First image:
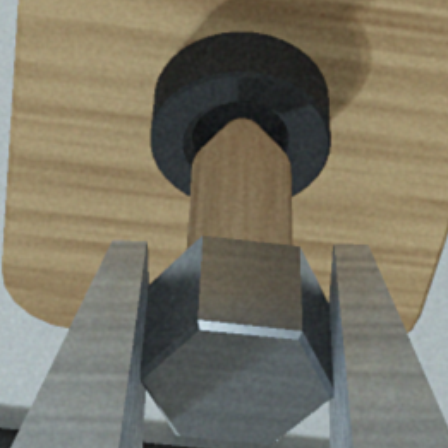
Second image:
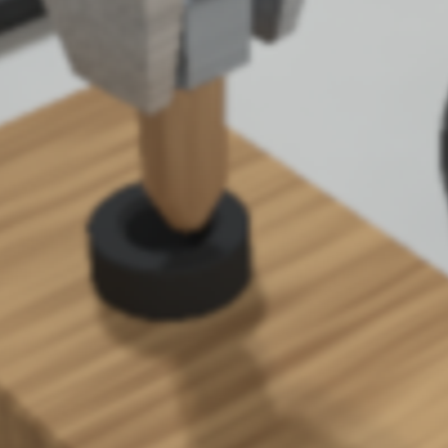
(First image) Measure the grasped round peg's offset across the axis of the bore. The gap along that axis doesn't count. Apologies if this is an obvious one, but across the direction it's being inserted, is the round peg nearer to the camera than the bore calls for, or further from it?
nearer
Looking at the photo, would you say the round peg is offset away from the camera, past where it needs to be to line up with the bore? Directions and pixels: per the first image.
No
